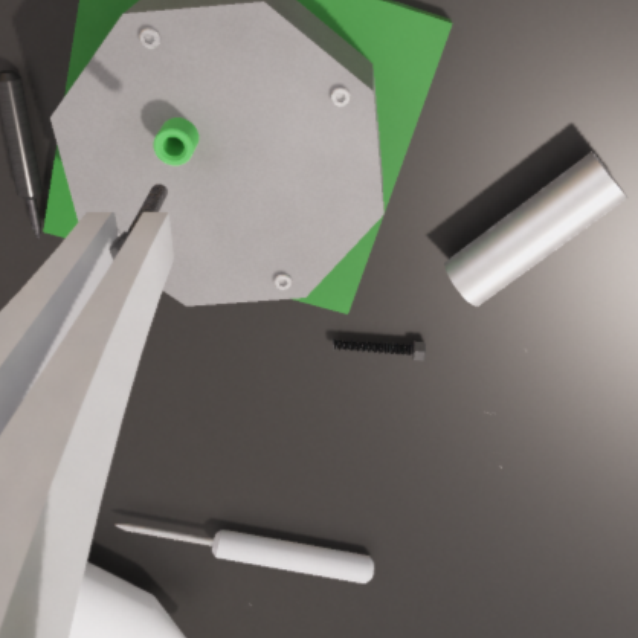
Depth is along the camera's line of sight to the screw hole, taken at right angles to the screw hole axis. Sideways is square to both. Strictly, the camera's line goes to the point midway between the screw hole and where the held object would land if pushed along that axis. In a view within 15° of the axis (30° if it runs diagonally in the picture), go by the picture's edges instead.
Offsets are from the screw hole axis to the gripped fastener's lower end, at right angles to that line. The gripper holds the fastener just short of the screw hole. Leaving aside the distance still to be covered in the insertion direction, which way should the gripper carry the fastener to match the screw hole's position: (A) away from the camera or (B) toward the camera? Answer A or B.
B

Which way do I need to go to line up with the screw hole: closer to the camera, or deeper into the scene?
Closer to the camera.

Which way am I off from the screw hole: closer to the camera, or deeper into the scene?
Deeper into the scene.

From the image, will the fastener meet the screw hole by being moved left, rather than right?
Yes
